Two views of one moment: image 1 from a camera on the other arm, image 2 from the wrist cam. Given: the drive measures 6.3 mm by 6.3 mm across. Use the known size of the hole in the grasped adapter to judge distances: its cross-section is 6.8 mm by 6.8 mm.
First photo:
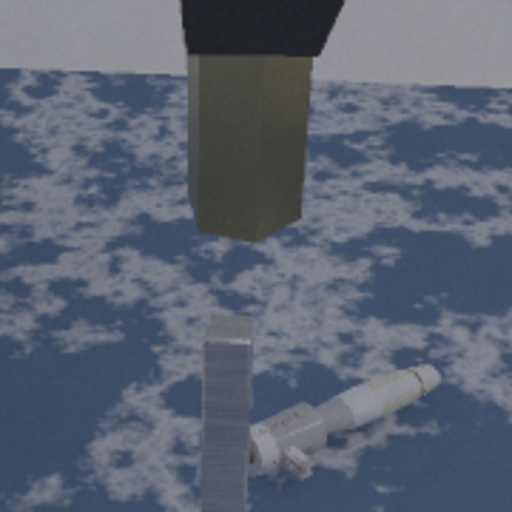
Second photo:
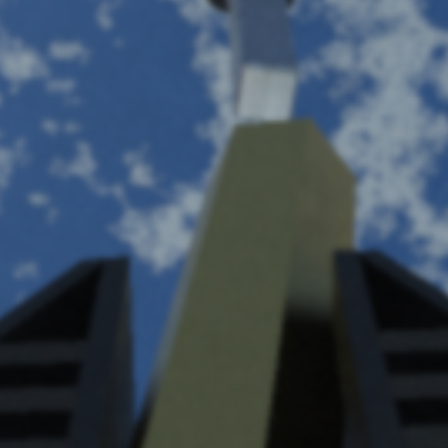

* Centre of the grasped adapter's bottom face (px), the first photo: (243, 209)
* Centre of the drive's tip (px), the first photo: (229, 326)
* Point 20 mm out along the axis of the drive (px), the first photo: (233, 186)
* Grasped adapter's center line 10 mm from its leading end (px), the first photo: (245, 138)
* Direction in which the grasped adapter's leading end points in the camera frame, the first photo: [0.05, 0.66, 0.75]
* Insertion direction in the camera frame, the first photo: [0.03, 0.76, 0.65]
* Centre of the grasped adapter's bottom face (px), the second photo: (281, 182)
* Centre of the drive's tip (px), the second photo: (266, 95)
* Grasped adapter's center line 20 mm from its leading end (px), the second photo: (260, 301)
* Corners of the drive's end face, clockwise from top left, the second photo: (245, 68), (295, 75), (286, 122), (237, 115)
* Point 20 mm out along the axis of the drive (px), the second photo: (276, 186)
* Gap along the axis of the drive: 17 mm
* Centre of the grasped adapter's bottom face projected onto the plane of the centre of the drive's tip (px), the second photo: (272, 107)
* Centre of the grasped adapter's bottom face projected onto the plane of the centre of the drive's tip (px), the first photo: (239, 323)
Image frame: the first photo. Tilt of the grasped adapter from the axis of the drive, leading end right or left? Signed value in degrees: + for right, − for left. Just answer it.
0
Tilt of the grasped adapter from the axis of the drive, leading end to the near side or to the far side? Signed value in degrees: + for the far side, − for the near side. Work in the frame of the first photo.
8
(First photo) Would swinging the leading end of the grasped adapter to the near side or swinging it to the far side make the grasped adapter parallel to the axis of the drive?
Near side
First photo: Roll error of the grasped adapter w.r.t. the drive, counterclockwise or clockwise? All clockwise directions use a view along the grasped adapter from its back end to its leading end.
Clockwise
